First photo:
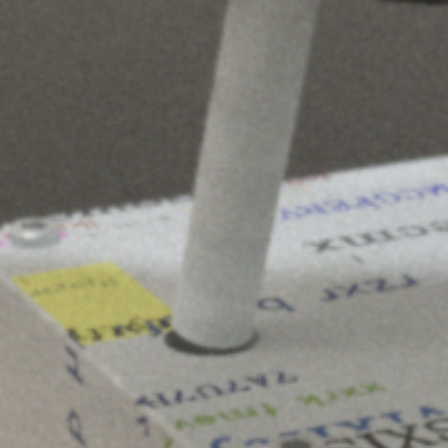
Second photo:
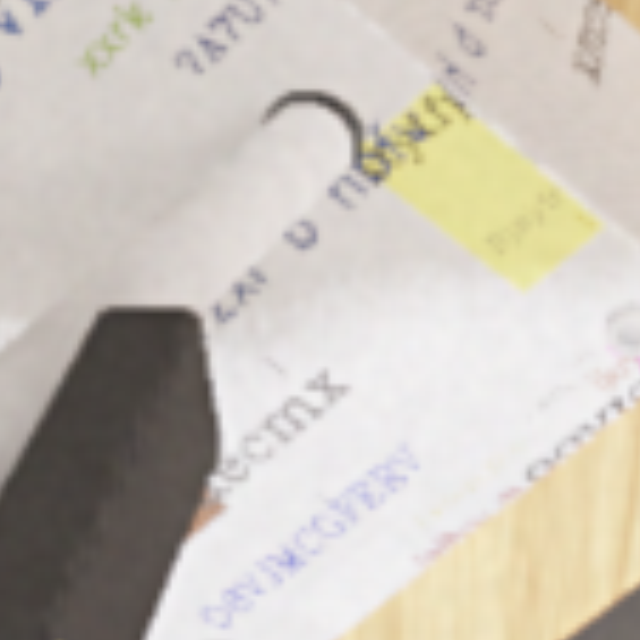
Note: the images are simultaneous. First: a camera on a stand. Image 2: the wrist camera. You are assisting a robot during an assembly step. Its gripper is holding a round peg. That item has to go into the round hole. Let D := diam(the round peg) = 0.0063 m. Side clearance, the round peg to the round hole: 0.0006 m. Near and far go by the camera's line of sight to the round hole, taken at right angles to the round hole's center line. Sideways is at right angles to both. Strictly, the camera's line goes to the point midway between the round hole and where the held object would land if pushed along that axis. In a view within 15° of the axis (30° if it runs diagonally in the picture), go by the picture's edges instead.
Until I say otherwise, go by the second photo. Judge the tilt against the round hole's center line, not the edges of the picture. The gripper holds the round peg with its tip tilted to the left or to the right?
The tip is tilted to the right.
